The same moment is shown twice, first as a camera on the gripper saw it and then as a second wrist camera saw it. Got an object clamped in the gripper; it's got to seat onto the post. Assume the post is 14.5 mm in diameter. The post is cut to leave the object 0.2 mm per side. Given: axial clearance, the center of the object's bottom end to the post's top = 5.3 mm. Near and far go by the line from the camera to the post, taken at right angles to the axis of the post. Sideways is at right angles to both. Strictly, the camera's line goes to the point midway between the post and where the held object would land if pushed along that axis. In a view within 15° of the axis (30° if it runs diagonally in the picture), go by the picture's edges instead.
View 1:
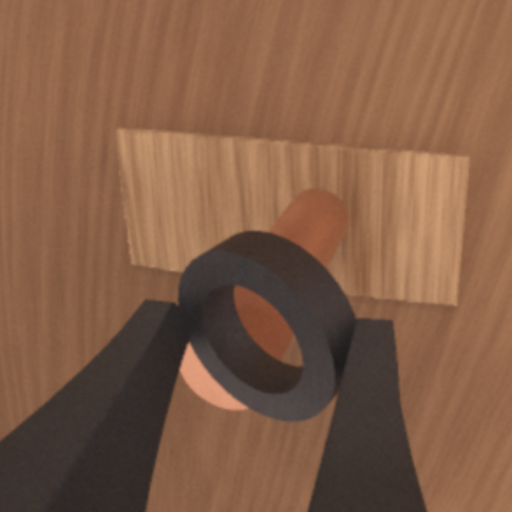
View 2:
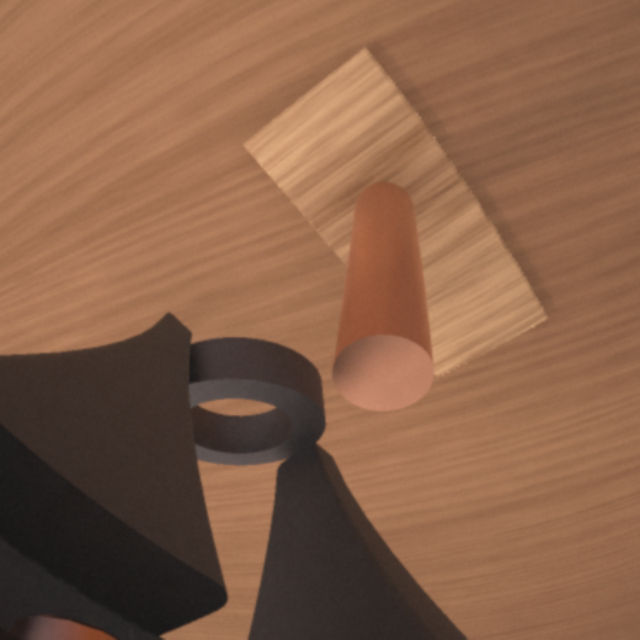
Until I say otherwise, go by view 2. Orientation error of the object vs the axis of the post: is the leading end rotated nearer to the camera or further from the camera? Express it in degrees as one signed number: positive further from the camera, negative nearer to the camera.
-12
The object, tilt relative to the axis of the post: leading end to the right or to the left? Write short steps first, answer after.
Leading end at (237, 388)
10 mm back along its center line: (236, 453)
If it were straight, that would be at (217, 442)
The difference has a component of 18.6 px to the right
At about 7.96 px/mm, that's 18.6 / 7.96 = 2.3 mm
Its back end leans asin(2.3 / 10) = 13° that way, so its leading end points to the left
Answer: left
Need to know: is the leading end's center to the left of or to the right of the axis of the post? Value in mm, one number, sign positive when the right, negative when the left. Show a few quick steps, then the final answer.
Leading end at (237, 388), post at (383, 375)
Gap along the axis ≈ 5.3 mm
Pushed straight on, it lands at (246, 364)
Its miss has a component of 136.7 px to the left
Scale that way ≈ 7.01 px/mm
Offset = 136.7 / 7.01 = 19.5 mm
Answer: -19.5
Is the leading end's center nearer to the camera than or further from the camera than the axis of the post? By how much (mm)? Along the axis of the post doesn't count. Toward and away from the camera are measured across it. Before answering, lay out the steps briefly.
View 2: leading end at (237, 388), post at (383, 375)
View 1: leading end at (280, 315), post at (221, 372)
Let g be the gap along the axis, d the offset away from view 2's camera, and s the offset to the right in view 2
s ≈ -19.5 mm
In view 2 it looks 2.6 mm out along the axis: 0.67 g + 0.73 d + 0.15 s = 2.6
In view 1 it looks -10.1 mm out along the axis: 0.71 g - 0.19 d + 0.68 s = -10.1
Solving: g = 5.2 mm, d = 2.8 mm
Answer: further, 2.8 mm
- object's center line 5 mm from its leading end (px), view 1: (256, 335)
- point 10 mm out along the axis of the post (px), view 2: (380, 427)
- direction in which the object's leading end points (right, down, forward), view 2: [-0.01, -0.65, 0.76]
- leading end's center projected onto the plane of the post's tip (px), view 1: (292, 294)
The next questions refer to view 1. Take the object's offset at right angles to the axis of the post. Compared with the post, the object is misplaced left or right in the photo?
Right
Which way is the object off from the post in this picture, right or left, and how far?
Right, 3.0 mm
